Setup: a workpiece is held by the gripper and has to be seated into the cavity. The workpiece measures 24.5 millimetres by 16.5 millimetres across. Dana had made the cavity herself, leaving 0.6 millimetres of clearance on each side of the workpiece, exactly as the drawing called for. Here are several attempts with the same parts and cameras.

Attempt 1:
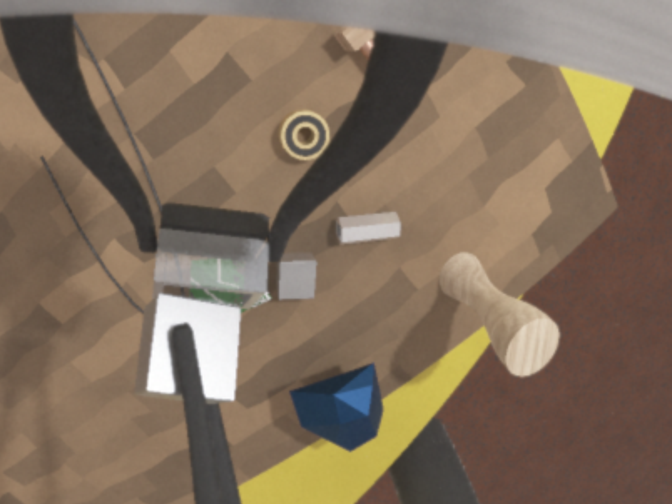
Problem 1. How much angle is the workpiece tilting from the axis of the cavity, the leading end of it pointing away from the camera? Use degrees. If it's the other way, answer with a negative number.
3

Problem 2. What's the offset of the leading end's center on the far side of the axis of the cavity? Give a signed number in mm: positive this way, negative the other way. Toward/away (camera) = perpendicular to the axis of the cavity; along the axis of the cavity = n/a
-0.3

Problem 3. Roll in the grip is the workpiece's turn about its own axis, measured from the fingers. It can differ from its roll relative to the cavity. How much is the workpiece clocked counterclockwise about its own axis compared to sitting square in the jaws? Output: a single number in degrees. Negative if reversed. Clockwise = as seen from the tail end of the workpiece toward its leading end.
-29
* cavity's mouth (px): x=205, y=296
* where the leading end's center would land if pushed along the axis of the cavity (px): x=192, y=295

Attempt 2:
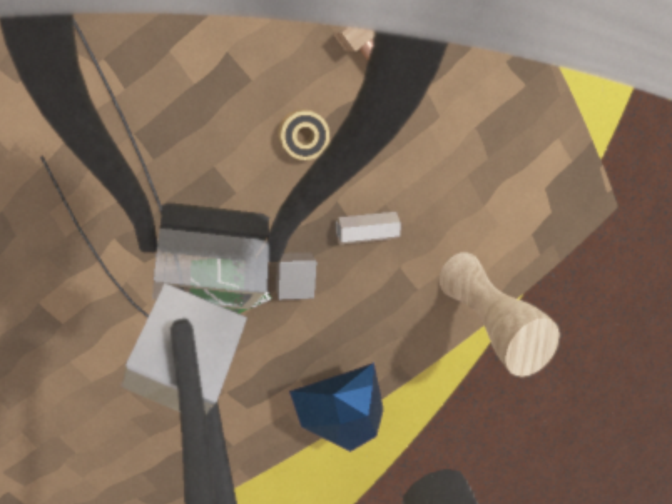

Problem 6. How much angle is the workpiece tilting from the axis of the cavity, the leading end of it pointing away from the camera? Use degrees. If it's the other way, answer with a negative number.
19

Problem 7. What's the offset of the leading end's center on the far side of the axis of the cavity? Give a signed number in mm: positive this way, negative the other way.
-4.0

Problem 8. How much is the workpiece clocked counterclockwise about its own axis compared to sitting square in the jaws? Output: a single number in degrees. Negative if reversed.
-20
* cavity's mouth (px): x=205, y=296
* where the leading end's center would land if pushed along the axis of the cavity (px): x=202, y=293

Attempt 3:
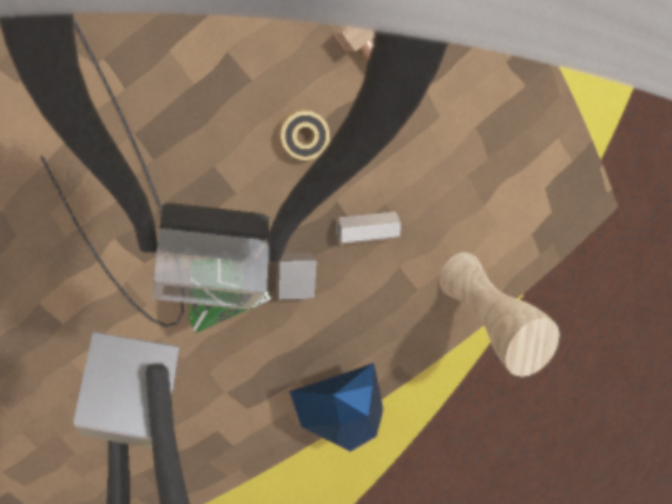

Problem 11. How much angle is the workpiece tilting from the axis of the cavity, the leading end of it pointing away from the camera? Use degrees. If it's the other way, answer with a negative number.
12

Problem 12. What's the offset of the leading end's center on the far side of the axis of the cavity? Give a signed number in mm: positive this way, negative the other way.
2.1

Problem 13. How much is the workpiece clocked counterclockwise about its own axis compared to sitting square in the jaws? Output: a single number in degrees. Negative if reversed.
26
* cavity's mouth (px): x=205, y=296
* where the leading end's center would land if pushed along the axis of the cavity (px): x=142, y=291

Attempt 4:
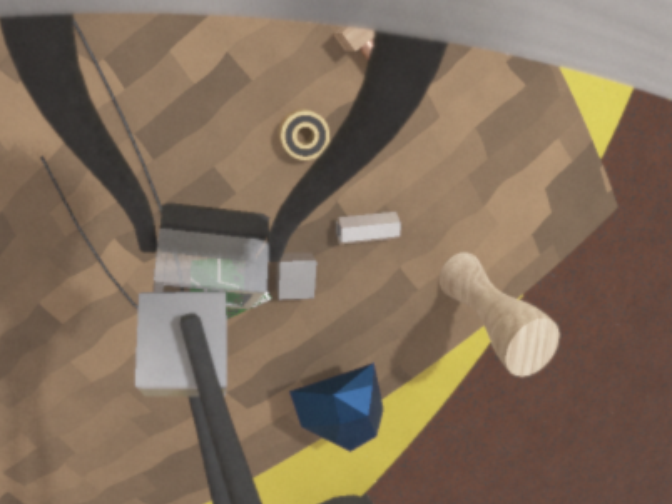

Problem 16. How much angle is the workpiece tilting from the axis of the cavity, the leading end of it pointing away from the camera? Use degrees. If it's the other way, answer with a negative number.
6

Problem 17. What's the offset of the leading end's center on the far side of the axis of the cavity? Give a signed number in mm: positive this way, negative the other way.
-0.7

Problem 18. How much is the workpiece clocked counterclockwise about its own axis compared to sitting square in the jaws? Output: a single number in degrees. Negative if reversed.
8
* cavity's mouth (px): x=205, y=296
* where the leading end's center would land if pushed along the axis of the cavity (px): x=184, y=294

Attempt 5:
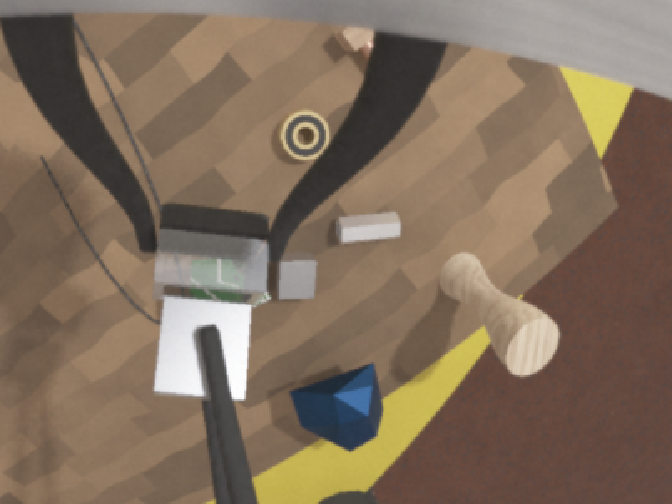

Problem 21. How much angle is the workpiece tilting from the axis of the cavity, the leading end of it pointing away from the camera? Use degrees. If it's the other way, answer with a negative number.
0

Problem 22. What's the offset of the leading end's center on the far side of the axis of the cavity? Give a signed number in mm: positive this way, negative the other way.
0.0

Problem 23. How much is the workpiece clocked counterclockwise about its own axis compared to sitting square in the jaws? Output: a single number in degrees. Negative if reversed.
0
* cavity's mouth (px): x=205, y=296
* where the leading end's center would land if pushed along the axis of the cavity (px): x=205, y=296
